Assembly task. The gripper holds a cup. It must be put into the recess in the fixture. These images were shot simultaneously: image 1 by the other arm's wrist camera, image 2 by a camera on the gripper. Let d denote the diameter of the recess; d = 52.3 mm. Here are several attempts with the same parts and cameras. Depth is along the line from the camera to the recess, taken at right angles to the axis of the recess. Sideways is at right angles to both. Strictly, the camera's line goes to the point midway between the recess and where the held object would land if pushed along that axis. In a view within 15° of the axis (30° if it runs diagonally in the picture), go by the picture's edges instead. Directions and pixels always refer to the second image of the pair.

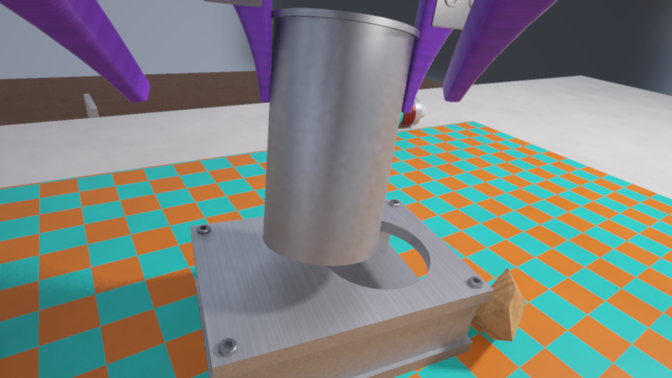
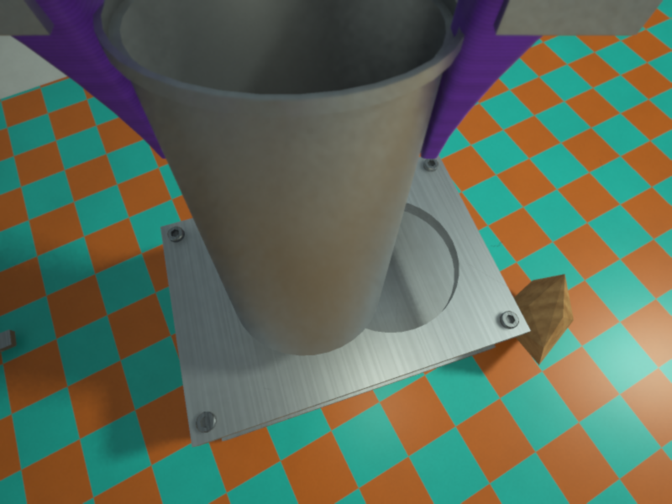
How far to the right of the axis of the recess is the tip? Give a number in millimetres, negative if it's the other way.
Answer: -26
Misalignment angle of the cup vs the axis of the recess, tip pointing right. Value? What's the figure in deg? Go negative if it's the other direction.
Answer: -1.0
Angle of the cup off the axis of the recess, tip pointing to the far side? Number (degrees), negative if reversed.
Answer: -12.7

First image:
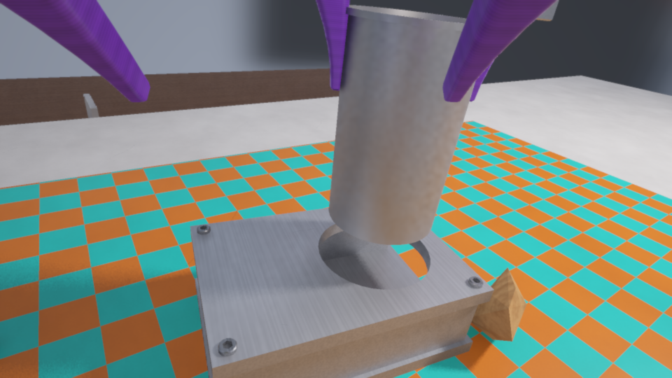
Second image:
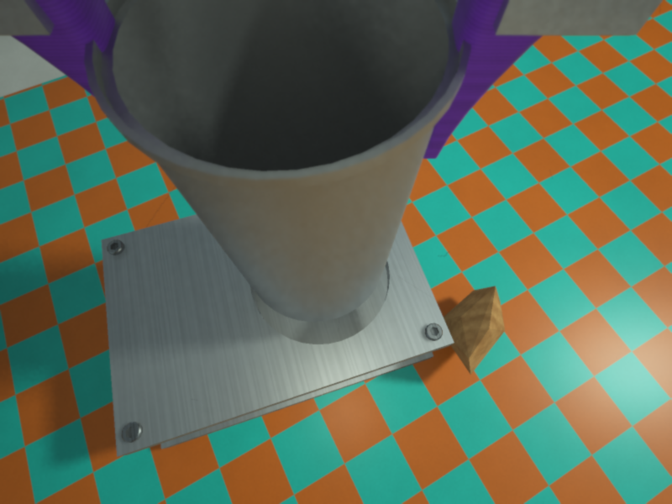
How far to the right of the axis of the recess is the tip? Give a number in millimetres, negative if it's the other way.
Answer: 0
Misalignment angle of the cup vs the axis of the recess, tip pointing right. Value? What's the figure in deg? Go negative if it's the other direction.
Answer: -0.1
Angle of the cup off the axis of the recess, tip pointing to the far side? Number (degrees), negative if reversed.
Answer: -0.1

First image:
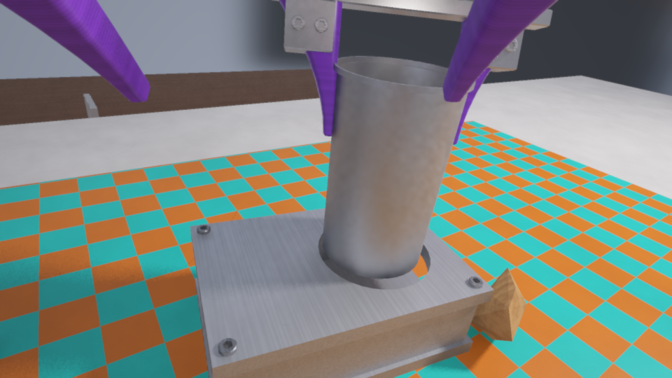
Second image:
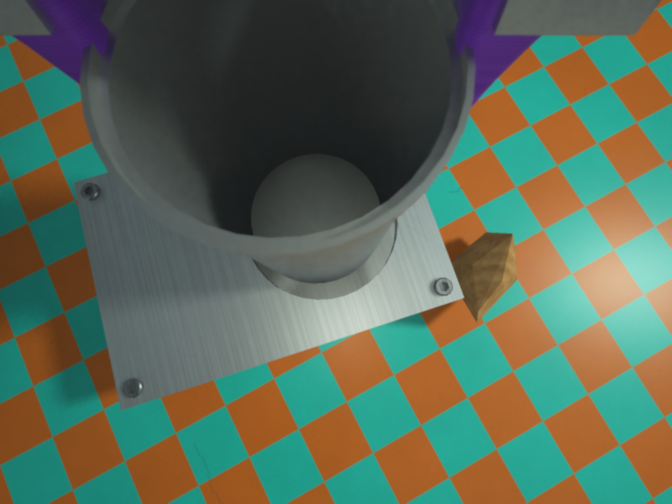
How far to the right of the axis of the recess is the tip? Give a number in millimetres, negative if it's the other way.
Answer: -1
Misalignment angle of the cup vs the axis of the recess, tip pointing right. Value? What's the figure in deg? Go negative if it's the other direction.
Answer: 0.0
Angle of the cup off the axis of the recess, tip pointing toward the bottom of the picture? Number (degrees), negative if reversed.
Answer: 0.0

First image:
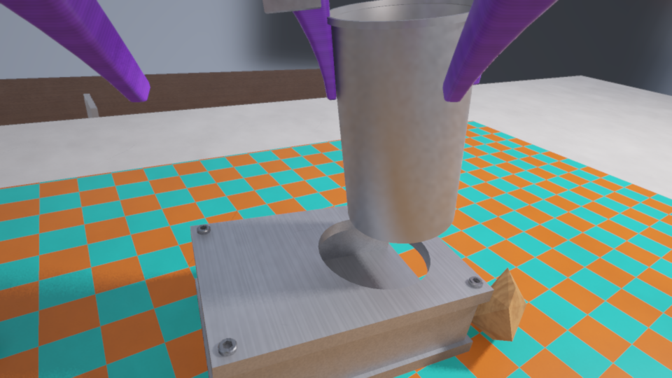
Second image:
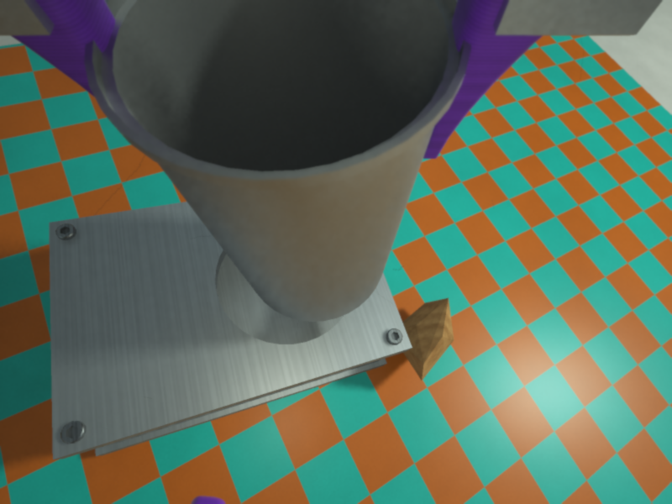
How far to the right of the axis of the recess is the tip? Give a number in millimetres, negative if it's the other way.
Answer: 8
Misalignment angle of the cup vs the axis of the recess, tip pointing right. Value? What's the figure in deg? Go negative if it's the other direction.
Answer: 10.1
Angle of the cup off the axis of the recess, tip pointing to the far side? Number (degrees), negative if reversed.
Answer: 4.8

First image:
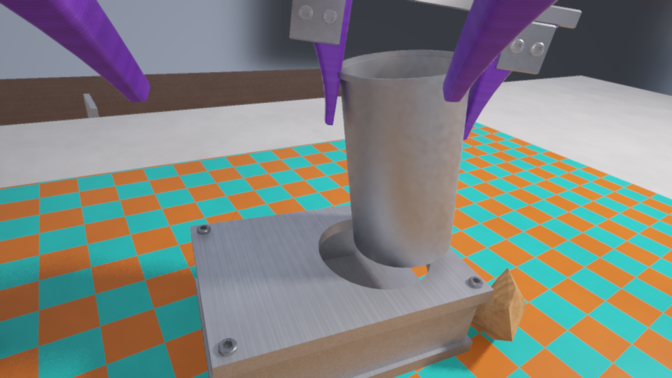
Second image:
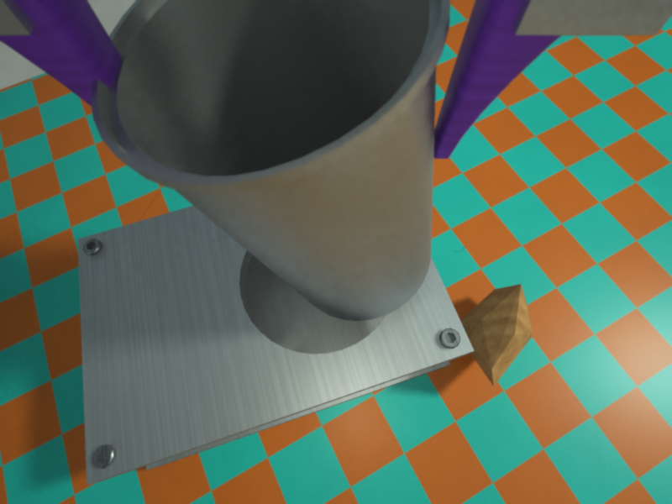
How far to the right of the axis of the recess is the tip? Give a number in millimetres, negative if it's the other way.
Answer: 14
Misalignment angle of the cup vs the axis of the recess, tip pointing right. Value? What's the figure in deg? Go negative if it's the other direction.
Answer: 10.2
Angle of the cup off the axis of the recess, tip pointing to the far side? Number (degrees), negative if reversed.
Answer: -1.4

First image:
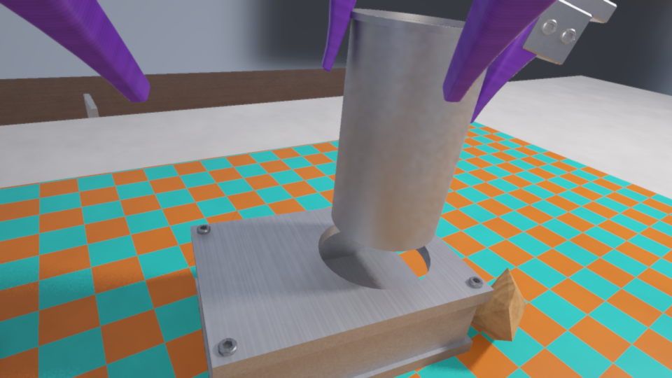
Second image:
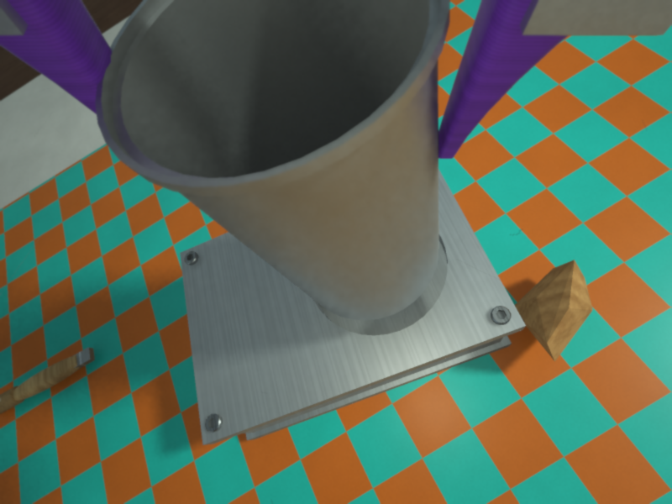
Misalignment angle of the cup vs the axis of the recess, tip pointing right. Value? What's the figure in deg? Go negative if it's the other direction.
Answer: -0.2
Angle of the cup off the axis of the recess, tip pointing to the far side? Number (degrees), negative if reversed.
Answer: 0.3
